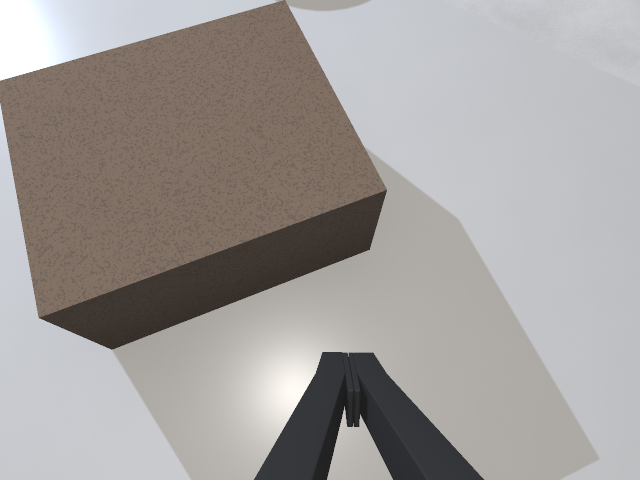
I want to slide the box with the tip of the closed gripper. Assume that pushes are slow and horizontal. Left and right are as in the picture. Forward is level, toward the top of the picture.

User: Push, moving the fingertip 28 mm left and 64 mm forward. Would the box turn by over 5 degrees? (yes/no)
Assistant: yes
